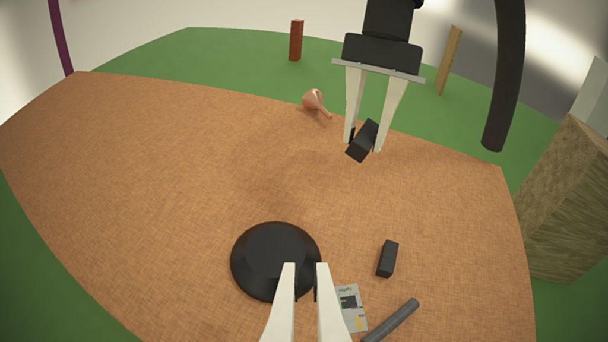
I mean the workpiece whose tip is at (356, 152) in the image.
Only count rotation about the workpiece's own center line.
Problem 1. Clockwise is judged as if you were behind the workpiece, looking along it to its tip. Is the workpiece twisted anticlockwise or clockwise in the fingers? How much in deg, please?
anticlockwise, 21.6 degrees
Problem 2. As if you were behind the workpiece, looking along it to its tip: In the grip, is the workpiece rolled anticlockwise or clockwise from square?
anticlockwise
